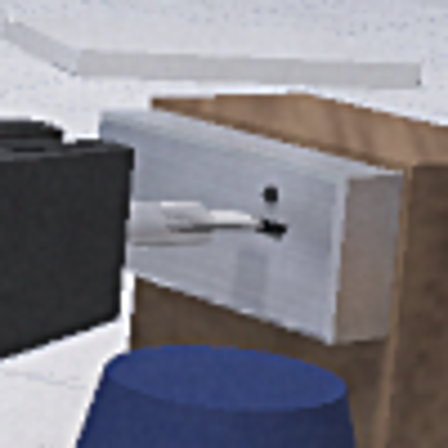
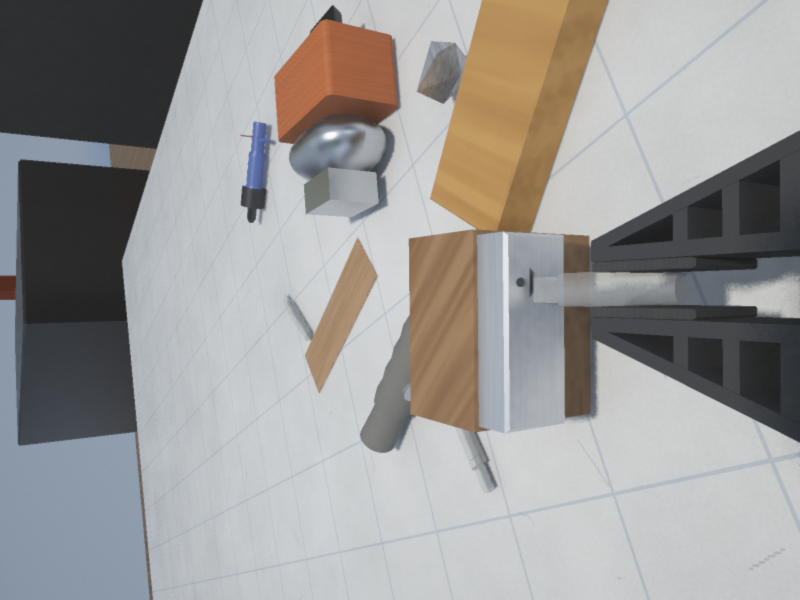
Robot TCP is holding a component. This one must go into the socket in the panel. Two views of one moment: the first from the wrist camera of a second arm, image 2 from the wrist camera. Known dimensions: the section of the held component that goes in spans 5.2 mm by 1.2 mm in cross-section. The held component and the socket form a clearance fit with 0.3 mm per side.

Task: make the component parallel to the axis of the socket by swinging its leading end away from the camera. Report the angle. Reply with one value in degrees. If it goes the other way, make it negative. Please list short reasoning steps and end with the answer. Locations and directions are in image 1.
Leading end at (249, 220)
10 mm back along its center line: (178, 224)
If it were straight, that would be at (178, 226)
The difference has a component of 0.3 px towards the camera
At about 6.1 px/mm, that's 0.3 / 6.1 = 0.0 mm
Its tail end leans asin(0.0 / 10) = 0° that way
Answer: 0
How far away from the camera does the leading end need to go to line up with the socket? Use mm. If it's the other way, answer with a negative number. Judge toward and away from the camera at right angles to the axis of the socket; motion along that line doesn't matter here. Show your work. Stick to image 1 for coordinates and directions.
Image 1: leading end at (249, 220), socket at (268, 228)
Image 2: leading end at (535, 290), socket at (532, 282)
Let g be the gap along the axis, d the offset away from image 1's camera, and s the offset downward in image 1
s ≈ -1.0 mm
In image 1 it looks 2.1 mm out along the axis: 0.74 g + 0.67 d = 2.1
In image 2 it looks 1.6 mm across the axis (down is positive): 0.97 d - 0.23 s = 1.6
Solving: g = 1.6 mm, d = 1.4 mm
Answer: -1.4
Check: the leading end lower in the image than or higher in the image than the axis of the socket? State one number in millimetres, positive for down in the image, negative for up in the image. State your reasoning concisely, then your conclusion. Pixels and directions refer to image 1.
Leading end at (249, 220), socket at (268, 228)
Gap along the axis ≈ 1.5 mm
Pushed straight in, it lands at (259, 220)
Its miss has a component of 9.6 px up in the image
Scale that way ≈ 9.34 px/mm
Offset = 9.6 / 9.34 = 1.0 mm
Answer: -1.0
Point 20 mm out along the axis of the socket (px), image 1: (124, 240)
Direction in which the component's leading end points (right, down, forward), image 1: [0.74, 0.08, 0.67]
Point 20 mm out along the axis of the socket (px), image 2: (609, 280)
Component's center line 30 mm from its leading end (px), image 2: (659, 288)
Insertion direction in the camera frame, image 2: [-0.53, -0.01, 0.85]
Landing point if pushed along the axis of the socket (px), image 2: (530, 290)
